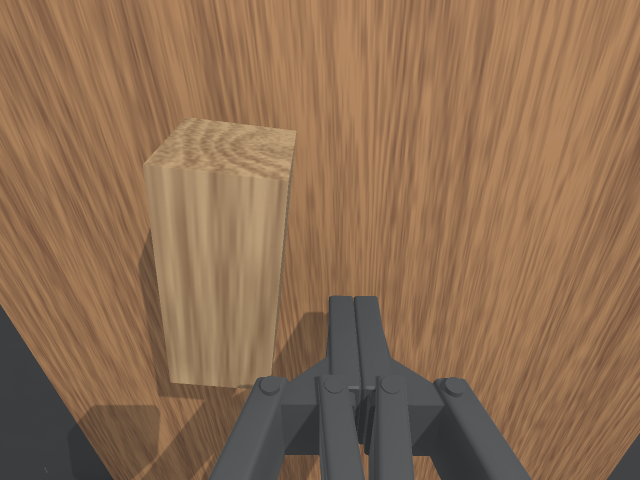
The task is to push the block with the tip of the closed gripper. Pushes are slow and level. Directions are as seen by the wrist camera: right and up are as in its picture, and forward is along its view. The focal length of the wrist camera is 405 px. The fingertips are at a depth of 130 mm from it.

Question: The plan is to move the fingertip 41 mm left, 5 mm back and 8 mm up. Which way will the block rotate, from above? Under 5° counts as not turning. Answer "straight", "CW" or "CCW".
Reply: CW
